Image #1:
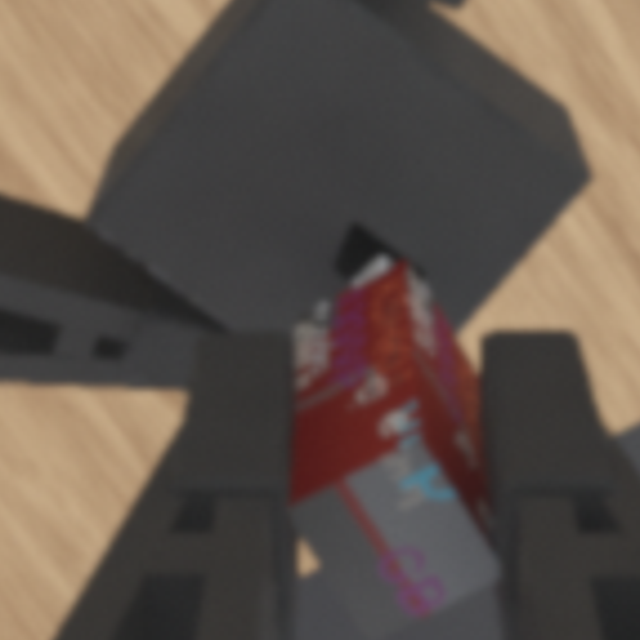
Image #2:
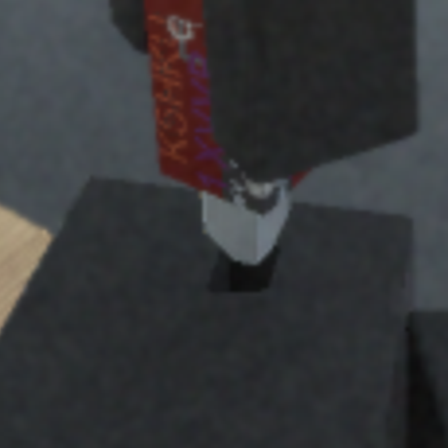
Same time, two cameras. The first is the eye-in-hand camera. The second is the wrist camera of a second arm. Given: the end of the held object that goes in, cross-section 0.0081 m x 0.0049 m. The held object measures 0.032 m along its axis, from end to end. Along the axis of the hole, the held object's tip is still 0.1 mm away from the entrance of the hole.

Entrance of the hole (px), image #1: [374, 267]
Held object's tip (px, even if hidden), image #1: [384, 281]
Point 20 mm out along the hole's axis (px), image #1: [378, 411]
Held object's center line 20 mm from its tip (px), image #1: [390, 428]
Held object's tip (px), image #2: [253, 252]
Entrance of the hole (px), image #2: [245, 263]
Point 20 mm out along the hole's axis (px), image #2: [231, 57]
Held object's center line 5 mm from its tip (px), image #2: [250, 203]
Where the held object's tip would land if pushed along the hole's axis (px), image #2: [254, 253]
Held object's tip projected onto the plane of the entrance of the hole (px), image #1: [384, 280]
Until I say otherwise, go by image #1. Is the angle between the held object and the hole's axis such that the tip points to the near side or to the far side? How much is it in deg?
0°
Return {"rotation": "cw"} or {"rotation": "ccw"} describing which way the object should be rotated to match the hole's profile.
{"rotation": "ccw"}
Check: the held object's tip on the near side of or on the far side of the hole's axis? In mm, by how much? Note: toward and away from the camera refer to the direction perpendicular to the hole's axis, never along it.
1.3 mm to the far side
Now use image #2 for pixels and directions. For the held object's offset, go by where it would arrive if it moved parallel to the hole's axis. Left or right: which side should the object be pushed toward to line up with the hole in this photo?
left
